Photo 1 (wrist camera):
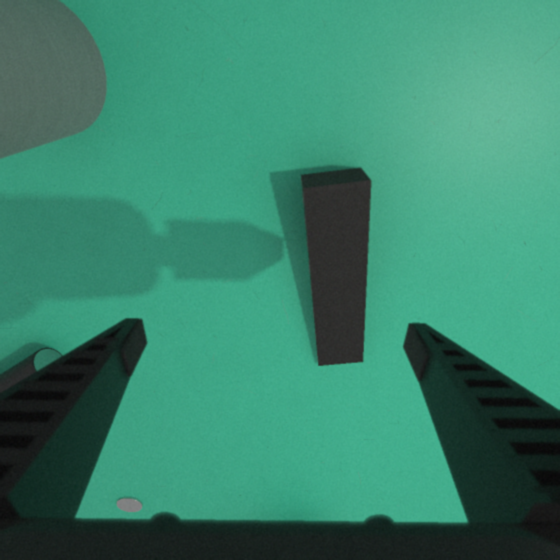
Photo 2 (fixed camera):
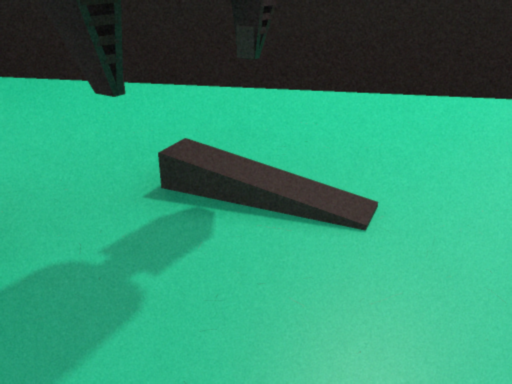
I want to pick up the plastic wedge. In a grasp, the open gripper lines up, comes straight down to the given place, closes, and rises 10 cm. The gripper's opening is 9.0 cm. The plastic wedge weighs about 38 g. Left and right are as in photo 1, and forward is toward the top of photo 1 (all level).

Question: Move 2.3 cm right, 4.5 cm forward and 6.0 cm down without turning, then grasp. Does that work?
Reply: No

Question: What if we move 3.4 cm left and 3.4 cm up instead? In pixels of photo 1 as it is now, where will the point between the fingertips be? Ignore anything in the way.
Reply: [147, 414]

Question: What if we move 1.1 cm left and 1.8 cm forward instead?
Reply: [242, 289]

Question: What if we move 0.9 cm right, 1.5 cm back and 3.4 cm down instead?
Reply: [297, 312]

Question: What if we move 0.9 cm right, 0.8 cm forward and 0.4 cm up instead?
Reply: [302, 322]

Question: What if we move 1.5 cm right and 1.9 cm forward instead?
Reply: [322, 286]

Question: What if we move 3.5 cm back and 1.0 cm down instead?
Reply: [276, 382]
